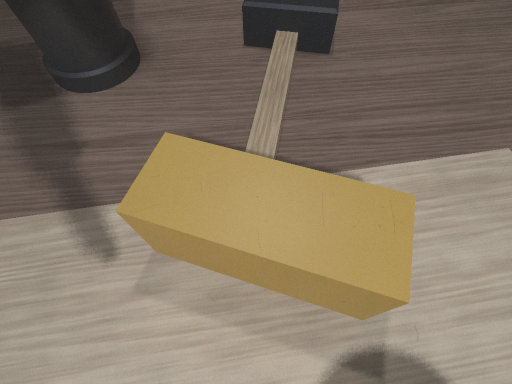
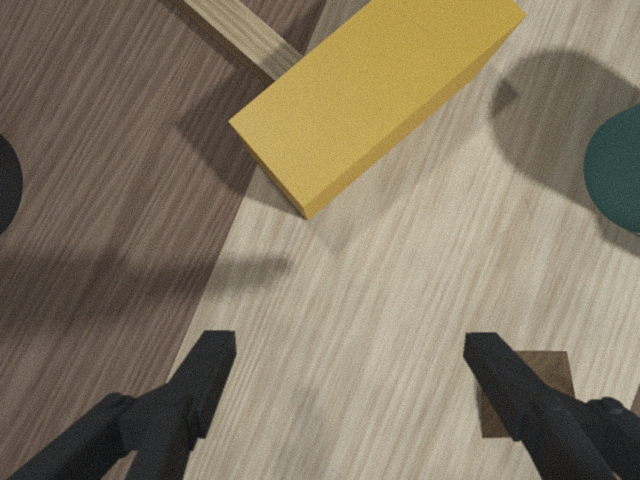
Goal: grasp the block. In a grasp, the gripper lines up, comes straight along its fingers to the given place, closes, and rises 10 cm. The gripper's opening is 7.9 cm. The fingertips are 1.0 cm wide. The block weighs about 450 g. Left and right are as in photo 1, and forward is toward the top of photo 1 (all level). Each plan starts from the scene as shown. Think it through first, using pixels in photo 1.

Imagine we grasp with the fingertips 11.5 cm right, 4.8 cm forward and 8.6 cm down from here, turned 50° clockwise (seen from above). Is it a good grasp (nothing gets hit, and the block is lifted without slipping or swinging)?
Open fingertips: (248, 294) and (286, 182)
Their height above the table: 2.3 cm
Way in: clear.
The fingers overlap it by 4.6 cm from their tips.
Width at the pads: 5.4 cm
Once gripped, the pads press on it head-on.
Weight: about 450 g
Center of mass: (265, 227)
The pads can hold that.
Answer: Yes.

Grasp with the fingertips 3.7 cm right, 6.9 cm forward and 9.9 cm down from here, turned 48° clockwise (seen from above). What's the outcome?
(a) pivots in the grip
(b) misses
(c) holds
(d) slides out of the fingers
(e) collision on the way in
Open fingertips: (130, 266) and (181, 169)
Their height above the table: 1.0 cm
Way in: clear.
Between the pads: nothing. They close 0.2 cm to the side of it.
Answer: b

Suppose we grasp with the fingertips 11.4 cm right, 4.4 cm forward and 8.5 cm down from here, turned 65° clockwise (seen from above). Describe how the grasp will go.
Open fingertips: (230, 293) and (299, 192)
Their height above the table: 2.4 cm
Way in: clear.
The fingers overlap it by 4.5 cm from their tips.
Width at the pads: 6.2 cm
Once gripped, the pads press on it about 15° from head-on.
Weight: about 450 g
Center of mass: (265, 227)
The pads can hold that.
Answer: It's held firmly, and lifts cleanly.
